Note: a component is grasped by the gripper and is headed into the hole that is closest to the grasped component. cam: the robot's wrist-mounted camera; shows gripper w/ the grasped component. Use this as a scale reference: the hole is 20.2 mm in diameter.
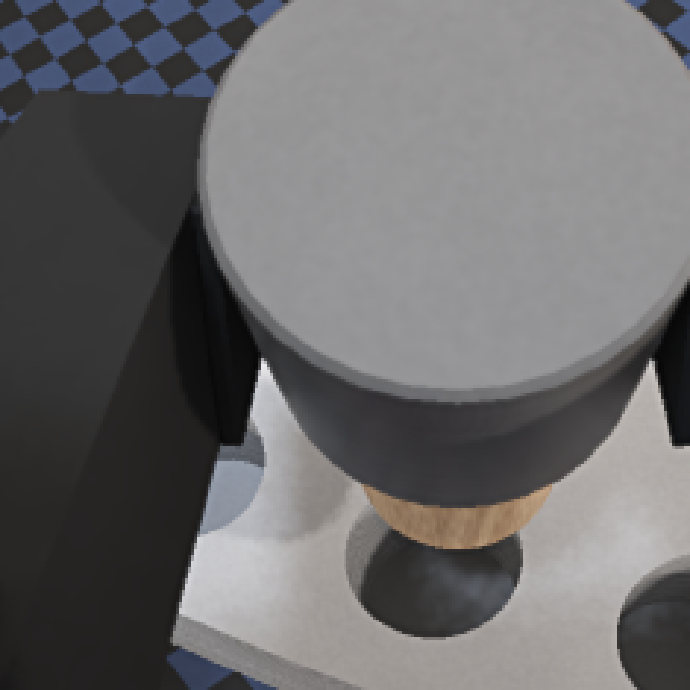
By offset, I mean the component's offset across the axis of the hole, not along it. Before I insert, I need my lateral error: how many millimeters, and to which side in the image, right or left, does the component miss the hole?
3.7 mm, right

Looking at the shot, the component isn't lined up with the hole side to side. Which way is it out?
Right

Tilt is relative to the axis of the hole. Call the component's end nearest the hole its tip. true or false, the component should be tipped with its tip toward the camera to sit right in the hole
true

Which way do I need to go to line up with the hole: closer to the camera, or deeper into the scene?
Closer to the camera.

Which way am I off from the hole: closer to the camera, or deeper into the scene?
Deeper into the scene.
